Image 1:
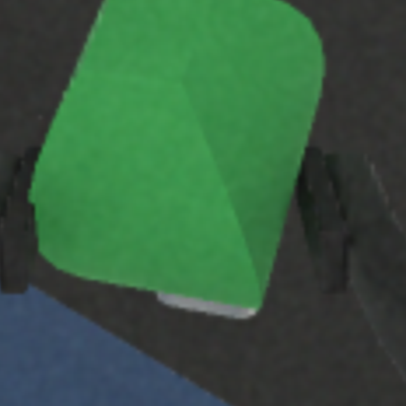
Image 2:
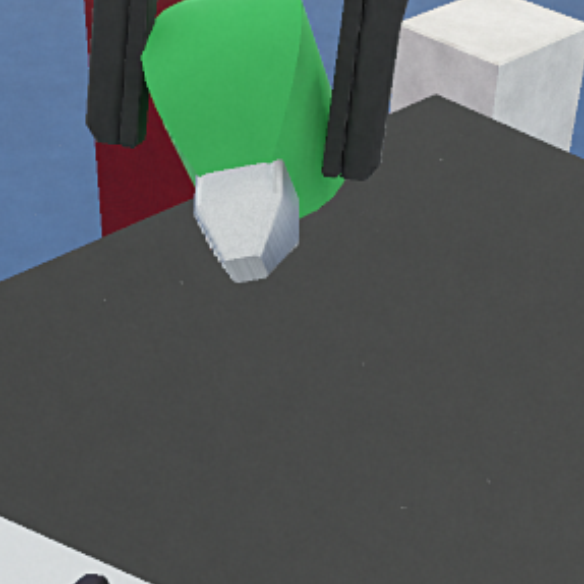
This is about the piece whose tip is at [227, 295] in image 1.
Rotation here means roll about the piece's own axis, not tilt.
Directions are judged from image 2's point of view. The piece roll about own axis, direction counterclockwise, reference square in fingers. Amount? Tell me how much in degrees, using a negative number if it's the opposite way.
16.8
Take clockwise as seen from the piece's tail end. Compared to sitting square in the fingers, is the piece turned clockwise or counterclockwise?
Clockwise
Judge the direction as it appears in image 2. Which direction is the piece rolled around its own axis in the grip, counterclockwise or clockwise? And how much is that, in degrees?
16.8° counterclockwise
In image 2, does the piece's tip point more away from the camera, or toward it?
Toward
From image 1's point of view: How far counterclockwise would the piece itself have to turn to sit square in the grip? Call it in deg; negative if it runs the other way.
16.8
